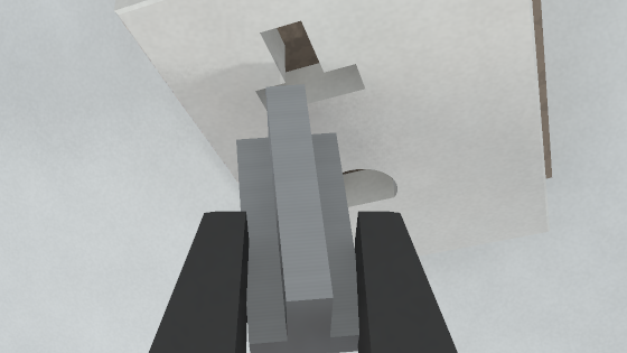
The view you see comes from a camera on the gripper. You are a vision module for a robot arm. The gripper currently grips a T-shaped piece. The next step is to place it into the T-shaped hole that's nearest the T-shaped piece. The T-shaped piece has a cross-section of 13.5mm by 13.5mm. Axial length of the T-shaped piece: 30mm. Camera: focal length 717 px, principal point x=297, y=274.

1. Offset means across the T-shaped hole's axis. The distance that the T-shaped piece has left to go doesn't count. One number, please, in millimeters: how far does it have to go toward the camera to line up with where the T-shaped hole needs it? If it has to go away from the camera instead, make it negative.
+4.7 mm
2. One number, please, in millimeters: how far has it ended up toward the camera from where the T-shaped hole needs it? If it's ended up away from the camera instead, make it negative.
-4.7 mm
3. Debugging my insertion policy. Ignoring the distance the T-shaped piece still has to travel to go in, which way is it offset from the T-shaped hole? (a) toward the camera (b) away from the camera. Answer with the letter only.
b
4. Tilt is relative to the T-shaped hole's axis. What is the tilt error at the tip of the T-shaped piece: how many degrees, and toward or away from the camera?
2° away from the camera
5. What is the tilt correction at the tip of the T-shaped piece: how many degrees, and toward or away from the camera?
2° toward the camera
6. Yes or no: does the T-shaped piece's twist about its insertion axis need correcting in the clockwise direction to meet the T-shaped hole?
No
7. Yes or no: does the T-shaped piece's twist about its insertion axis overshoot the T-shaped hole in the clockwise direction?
Yes
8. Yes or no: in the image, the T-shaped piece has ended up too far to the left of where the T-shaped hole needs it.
Yes
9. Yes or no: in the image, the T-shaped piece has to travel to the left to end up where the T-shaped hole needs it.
No
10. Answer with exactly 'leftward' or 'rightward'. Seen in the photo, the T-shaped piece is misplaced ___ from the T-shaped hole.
leftward
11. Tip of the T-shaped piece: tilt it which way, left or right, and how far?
4° to the right
